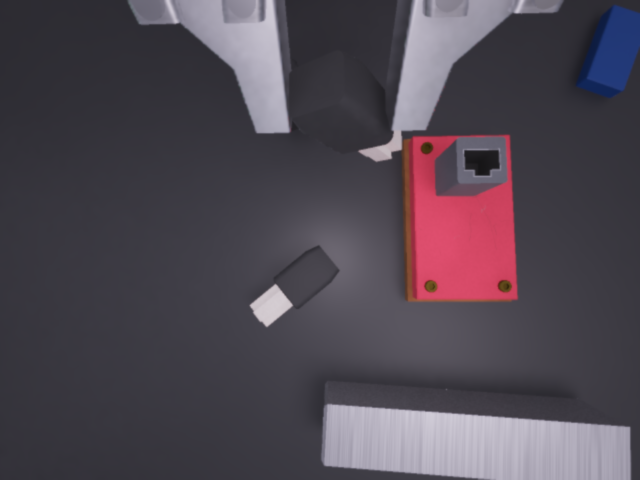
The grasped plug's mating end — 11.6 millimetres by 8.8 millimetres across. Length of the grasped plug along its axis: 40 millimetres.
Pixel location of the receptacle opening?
(481, 159)

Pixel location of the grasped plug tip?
(383, 143)

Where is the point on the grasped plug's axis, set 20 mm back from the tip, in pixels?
(355, 120)

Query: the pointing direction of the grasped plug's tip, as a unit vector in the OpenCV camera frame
[0.54, 0.03, 0.84]

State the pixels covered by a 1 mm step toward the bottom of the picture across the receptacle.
2.8

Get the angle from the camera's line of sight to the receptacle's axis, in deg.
31.6°

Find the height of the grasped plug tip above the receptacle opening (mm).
11 mm

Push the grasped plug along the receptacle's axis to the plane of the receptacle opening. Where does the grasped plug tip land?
(377, 155)

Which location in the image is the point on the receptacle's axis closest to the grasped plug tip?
(499, 148)

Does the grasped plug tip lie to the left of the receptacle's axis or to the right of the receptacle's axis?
Left

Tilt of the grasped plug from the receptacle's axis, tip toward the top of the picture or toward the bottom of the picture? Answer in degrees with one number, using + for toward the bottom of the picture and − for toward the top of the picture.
-1.5

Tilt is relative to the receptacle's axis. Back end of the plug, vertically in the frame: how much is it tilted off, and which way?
1.5°, down

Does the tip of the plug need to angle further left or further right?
Further left

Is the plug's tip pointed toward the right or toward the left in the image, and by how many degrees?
Toward the right, 31.1°
